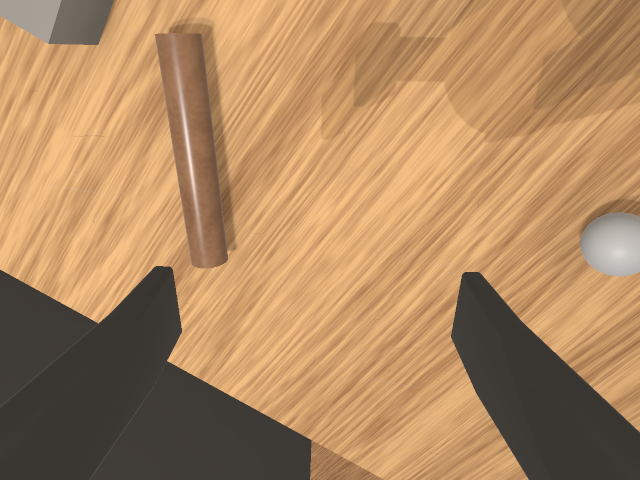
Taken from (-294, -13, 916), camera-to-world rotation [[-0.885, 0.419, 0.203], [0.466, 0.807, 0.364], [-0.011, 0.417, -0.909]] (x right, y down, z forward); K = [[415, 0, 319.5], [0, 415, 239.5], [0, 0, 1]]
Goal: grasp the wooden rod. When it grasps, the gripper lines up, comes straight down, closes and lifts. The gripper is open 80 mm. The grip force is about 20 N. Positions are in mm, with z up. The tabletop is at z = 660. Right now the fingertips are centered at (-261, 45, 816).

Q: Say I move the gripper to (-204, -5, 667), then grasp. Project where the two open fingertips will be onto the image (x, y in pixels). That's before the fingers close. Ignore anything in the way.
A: (131, 138) and (264, 140)

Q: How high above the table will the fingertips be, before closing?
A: 7 mm

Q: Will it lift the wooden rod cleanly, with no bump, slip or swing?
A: Yes

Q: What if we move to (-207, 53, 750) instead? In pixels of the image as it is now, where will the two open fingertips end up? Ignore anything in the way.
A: (138, 281) and (310, 285)

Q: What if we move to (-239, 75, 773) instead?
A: (209, 320) and (400, 324)

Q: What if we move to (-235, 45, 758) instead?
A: (170, 251) and (357, 254)

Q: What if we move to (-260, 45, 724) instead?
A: (236, 198) and (399, 201)

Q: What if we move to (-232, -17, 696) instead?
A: (134, 102) and (290, 105)

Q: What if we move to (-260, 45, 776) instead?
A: (209, 244) and (423, 248)

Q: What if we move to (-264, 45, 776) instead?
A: (216, 240) and (430, 244)

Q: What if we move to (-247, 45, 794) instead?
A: (164, 282) and (398, 286)
